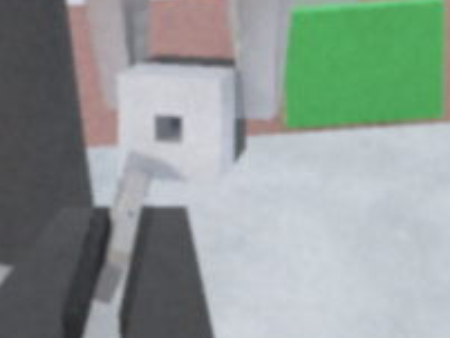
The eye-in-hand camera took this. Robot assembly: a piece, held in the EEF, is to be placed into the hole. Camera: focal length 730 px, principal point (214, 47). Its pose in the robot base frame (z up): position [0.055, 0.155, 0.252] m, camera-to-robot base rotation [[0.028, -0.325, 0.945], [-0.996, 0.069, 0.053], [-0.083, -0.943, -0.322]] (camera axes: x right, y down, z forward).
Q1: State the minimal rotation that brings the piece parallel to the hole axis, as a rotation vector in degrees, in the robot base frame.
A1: [0, 12, -12]
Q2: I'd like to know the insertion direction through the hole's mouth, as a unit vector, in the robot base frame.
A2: [0.96, -0.20, -0.19]
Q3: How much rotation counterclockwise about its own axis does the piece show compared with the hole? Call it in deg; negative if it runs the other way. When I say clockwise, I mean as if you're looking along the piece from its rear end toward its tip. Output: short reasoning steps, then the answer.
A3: Across its tip, its midline runs from (125, 159) to (150, 168)
Matched to the hole, that would run from (125, 164) to (151, 164)
So it's rolled about 23° clockwise
=> -23
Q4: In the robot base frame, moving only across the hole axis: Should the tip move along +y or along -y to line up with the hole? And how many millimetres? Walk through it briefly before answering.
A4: Move right ≈ 4.8 mm, along [-0.21, -0.98, -0.04]
Move toward the bottom of the picture ≈ -6.0 mm, along [-0.18, 0.08, -0.98]
y: 4.8 × -0.98 + -6.0 × 0.08 = -5.2 mm
=> -y, 5.2 mm
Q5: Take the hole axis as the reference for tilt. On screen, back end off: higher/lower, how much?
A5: Lower, 11°
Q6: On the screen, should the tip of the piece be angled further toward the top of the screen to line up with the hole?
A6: No
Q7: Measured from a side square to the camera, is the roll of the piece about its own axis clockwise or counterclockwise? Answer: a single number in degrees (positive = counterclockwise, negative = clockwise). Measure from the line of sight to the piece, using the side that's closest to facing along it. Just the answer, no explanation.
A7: -7
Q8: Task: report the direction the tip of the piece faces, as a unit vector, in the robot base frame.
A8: [1.00, 0.01, 0.01]
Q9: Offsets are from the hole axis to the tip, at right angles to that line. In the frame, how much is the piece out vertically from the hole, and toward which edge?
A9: 6.0 mm, toward the bottom edge
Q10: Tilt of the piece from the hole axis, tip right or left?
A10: left
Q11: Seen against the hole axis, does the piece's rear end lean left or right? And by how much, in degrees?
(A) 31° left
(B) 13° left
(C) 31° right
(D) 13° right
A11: D
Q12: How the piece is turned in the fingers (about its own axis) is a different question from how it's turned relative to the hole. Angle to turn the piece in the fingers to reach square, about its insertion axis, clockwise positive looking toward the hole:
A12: -23°
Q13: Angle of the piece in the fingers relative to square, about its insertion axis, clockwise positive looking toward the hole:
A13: +23°
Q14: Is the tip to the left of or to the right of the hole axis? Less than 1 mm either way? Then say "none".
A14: left
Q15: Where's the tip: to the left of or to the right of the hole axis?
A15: left
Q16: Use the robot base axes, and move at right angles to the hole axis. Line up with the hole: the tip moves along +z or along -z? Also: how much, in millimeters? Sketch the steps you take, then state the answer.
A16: Move right ≈ 4.8 mm, along [-0.21, -0.98, -0.04]
Move toward the bottom of the picture ≈ -6.0 mm, along [-0.18, 0.08, -0.98]
z: 4.8 × -0.04 + -6.0 × -0.98 = 5.7 mm
=> +z, 5.7 mm
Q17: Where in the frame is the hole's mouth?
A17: (168, 129)
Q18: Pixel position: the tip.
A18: (138, 164)
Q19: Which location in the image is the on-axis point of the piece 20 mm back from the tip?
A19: (122, 228)
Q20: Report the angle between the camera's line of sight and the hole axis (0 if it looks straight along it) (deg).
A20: 23°
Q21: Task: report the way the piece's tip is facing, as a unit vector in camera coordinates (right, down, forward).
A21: [0.02, -0.33, 0.94]
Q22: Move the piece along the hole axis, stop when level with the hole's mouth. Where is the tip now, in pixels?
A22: (143, 159)
